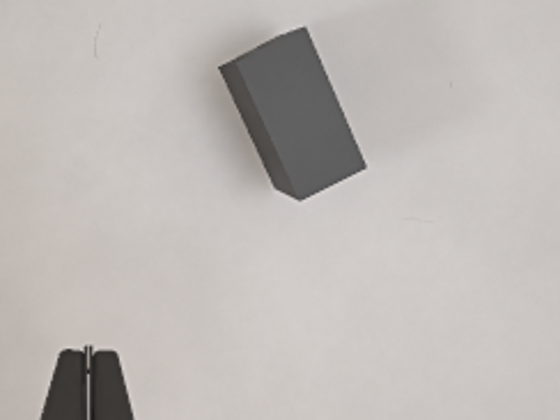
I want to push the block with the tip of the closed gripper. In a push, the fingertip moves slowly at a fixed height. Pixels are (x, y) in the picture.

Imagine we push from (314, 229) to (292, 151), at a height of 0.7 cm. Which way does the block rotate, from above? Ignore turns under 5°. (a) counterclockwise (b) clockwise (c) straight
c
